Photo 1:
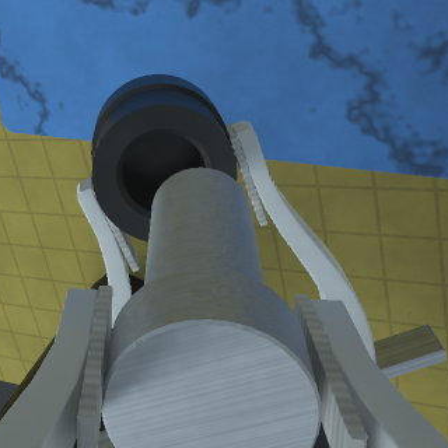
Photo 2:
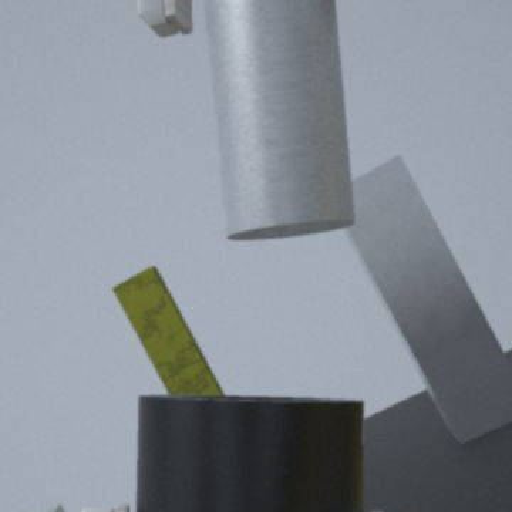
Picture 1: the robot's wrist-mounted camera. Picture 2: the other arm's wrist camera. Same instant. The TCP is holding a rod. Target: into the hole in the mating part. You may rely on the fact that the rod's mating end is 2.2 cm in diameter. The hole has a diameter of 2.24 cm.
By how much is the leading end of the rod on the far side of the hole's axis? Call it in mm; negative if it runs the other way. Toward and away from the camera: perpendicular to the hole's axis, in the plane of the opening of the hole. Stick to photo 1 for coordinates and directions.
2

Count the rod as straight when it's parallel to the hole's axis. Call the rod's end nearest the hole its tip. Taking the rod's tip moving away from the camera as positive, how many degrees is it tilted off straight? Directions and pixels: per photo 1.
-6°

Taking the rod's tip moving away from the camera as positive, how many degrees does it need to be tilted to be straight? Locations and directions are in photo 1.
6°

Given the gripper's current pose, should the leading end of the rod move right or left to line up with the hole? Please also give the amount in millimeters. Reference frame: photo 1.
Left, 7 mm

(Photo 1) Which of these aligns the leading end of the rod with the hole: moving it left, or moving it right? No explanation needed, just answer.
Left

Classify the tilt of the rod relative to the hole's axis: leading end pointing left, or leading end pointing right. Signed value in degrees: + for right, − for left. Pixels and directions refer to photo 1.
6

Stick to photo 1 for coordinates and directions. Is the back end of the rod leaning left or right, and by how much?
Left, 6°
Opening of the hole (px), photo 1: (164, 175)
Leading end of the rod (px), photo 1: (200, 212)
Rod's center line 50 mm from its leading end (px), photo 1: (206, 355)
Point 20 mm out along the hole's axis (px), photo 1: (168, 199)
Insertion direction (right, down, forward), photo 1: [0.05, -0.20, 0.98]
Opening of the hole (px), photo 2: (249, 398)
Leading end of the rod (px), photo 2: (289, 231)
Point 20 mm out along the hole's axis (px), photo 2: (250, 284)
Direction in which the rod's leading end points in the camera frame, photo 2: [0.10, 0.99, 0.03]
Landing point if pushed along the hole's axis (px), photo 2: (287, 399)
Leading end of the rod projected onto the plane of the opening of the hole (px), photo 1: (190, 175)
